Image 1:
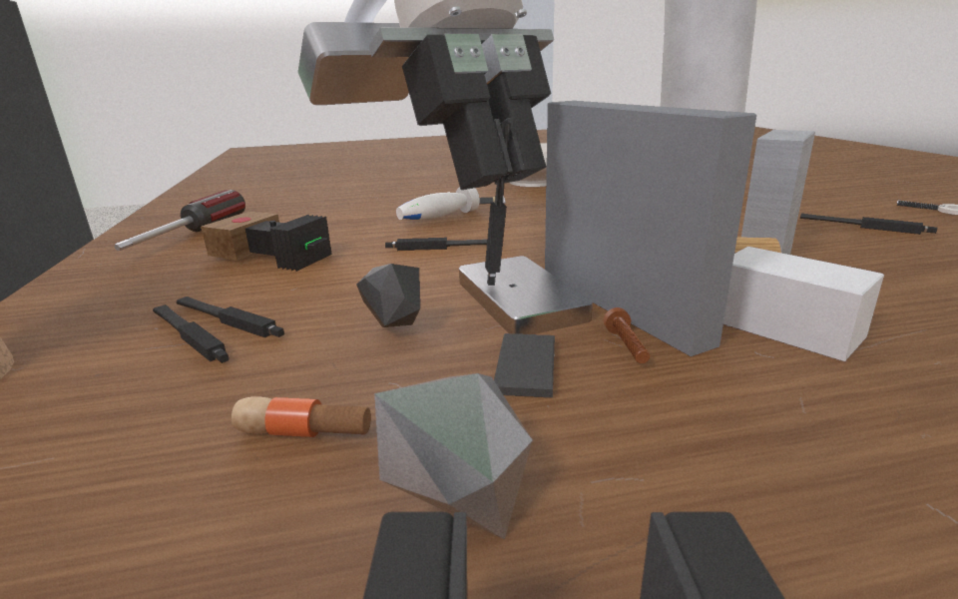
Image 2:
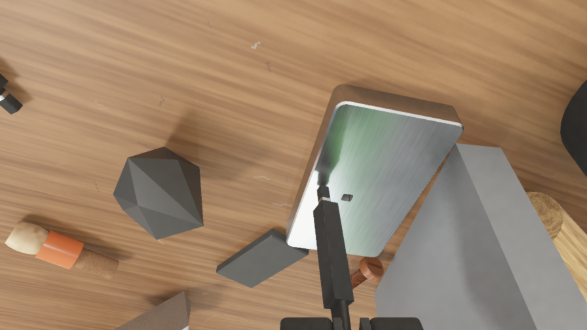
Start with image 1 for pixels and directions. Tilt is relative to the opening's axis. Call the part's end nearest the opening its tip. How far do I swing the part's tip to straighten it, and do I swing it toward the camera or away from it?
2°, toward the camera
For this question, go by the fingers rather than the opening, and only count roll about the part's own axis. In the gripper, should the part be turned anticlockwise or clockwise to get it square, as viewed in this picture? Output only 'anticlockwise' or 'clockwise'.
anticlockwise
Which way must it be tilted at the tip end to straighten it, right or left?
right
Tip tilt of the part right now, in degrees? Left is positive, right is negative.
+6°
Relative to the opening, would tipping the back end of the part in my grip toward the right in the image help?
No
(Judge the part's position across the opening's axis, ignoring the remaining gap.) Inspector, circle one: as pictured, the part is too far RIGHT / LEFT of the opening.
Left
